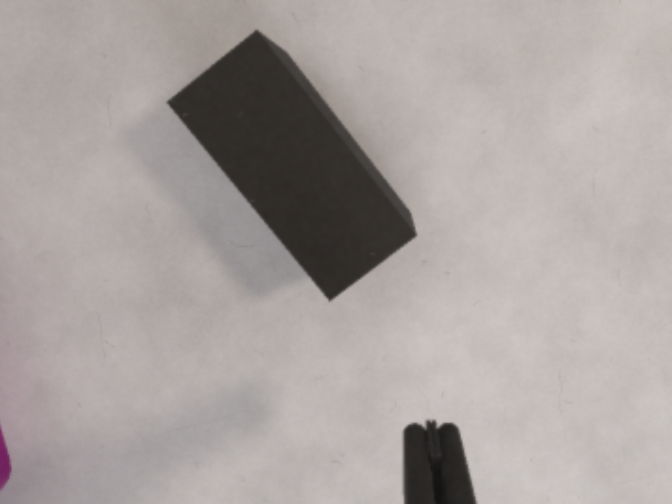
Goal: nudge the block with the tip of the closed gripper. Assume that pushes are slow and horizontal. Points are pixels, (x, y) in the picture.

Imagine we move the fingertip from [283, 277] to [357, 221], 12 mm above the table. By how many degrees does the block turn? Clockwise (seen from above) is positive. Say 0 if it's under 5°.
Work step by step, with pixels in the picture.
In the picture, it goes mostly right.
The center of mass is at [306, 165]. Projected to the push's height, it's at [311, 163].
The push's line passes below the center of mass.
Pushing right, below the center of mass, turns it counterclockwise.
Answer: -35
